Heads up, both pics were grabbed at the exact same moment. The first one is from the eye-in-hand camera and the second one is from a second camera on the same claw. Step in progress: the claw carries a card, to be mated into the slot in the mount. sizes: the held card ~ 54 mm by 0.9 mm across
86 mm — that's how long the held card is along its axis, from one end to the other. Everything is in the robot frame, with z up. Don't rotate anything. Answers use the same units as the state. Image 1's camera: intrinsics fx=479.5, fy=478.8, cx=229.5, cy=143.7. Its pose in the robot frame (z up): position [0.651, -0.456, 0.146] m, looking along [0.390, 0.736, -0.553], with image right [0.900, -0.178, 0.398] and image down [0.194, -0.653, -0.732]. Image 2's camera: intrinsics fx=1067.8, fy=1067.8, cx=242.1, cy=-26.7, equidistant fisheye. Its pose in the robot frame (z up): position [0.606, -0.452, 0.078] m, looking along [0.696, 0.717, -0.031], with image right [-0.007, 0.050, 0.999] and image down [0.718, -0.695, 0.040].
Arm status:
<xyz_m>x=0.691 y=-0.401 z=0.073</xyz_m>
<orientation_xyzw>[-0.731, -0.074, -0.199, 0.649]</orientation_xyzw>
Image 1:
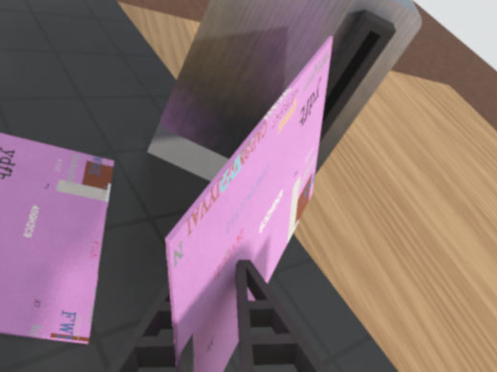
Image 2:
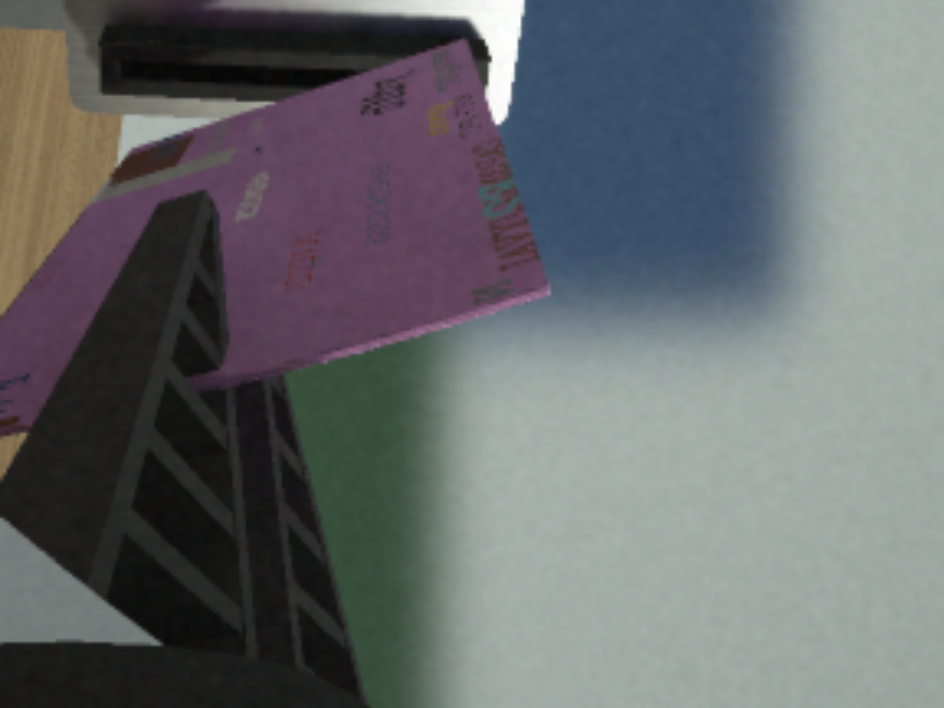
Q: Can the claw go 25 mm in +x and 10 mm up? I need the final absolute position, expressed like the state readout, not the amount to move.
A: x=0.716 y=-0.401 z=0.083

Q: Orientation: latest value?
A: [-0.731, -0.074, -0.199, 0.649]
